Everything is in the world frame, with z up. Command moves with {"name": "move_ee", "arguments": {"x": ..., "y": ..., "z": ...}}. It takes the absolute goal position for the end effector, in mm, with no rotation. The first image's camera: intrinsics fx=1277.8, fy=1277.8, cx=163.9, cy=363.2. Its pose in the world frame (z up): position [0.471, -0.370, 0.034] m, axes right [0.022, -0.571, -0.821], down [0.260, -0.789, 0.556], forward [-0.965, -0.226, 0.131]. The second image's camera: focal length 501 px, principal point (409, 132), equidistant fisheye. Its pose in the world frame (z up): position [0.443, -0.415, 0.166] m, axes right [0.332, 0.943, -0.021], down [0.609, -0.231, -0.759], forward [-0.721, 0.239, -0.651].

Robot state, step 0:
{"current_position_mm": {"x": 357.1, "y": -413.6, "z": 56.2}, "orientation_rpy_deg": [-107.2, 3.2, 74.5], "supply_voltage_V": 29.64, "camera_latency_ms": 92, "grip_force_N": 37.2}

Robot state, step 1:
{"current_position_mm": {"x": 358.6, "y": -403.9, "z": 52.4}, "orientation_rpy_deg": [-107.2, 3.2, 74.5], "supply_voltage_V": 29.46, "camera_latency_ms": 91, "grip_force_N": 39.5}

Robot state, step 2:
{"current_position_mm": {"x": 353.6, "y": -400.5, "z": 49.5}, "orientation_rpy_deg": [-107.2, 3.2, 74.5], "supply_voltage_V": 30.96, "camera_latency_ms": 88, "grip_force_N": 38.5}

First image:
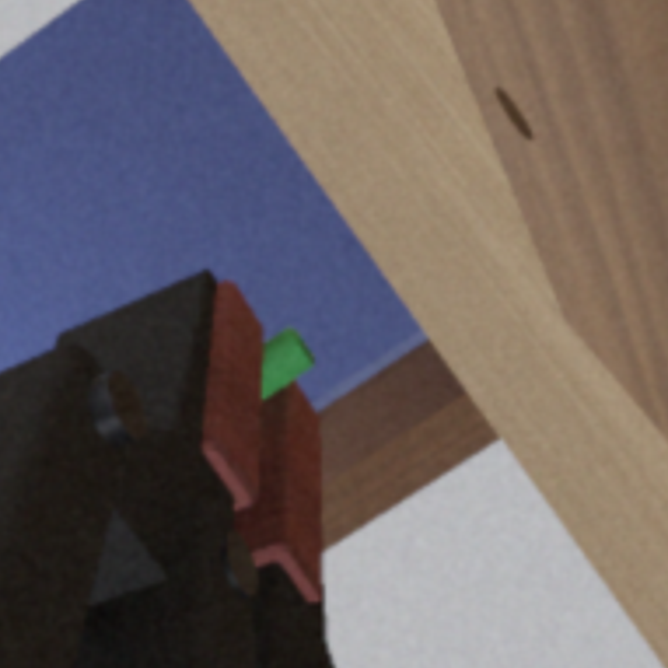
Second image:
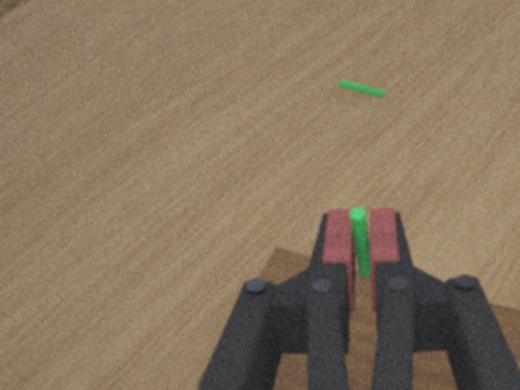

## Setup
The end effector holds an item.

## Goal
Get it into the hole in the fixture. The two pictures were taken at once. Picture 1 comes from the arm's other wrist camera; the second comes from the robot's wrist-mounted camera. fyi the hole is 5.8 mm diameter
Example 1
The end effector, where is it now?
{"x": 353.6, "y": -400.5, "z": 49.5}

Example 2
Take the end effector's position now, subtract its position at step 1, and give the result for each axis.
{"x": -5.0, "y": 3.4, "z": -2.9}
